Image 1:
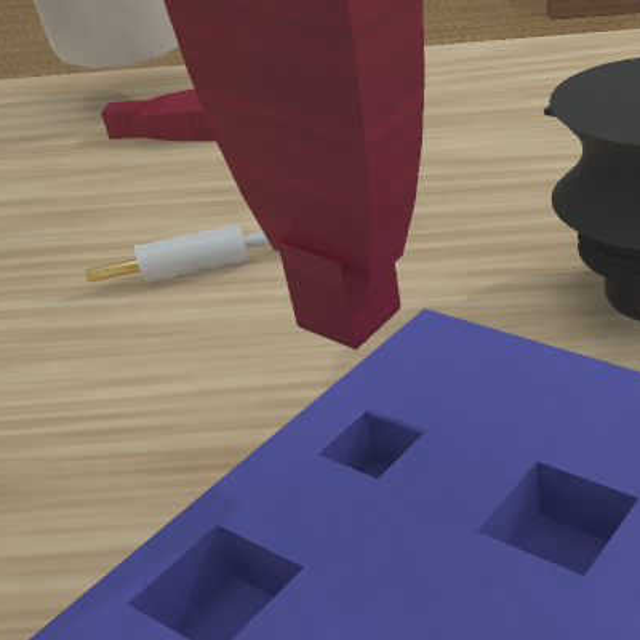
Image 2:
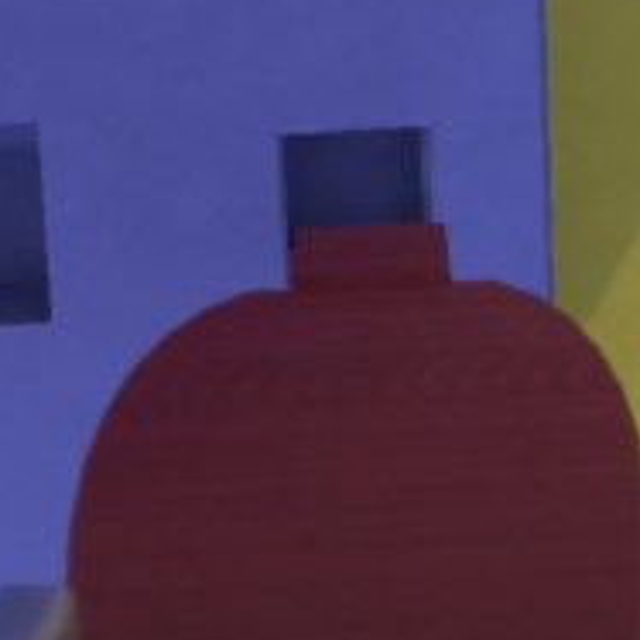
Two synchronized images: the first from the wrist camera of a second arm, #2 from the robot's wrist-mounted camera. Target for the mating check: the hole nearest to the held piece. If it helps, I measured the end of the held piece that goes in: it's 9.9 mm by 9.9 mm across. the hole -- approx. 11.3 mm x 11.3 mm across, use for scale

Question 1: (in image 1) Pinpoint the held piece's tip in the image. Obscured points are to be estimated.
[350, 319]

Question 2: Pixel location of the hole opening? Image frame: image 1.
[370, 441]

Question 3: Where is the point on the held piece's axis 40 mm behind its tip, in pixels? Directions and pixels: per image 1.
[292, 12]

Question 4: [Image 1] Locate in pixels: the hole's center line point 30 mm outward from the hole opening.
[336, 262]

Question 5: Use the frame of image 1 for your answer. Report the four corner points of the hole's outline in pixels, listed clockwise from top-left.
[316, 452], [364, 409], [423, 431], [377, 476]

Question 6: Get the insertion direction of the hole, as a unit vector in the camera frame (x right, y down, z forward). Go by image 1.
[0.07, 0.77, 0.64]

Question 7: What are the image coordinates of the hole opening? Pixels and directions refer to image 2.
[359, 202]

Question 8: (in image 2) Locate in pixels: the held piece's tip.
[375, 295]

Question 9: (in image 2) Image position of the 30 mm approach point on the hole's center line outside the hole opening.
[388, 334]

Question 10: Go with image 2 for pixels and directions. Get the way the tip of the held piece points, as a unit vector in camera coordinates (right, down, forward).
[-0.02, -0.09, 1.00]

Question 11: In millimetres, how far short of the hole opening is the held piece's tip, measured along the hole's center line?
21.5 mm

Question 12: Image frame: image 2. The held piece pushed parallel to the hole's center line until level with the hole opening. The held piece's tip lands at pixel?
[355, 205]

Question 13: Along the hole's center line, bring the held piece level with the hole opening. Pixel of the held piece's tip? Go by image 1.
[372, 441]

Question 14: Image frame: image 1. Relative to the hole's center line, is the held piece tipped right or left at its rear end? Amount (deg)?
0 degrees

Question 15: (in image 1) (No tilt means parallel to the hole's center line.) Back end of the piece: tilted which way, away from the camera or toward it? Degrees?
Toward the camera, 6°

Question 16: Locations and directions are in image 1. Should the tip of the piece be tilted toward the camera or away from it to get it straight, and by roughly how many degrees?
Toward the camera, 6°

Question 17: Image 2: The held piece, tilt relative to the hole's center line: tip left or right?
right

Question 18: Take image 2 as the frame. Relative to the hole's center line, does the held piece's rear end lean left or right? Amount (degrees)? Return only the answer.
left, 3 degrees

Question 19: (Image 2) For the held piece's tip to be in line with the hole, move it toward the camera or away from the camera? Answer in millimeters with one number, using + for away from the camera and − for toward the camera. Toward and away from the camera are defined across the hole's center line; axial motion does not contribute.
-0.2
